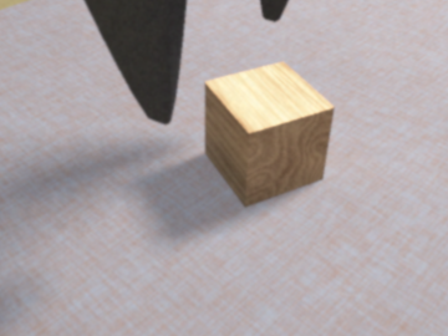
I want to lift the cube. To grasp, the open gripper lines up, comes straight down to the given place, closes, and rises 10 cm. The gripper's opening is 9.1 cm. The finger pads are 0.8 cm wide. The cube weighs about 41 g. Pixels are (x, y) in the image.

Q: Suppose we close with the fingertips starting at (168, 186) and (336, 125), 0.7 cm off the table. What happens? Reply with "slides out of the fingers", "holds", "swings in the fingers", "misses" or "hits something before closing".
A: holds
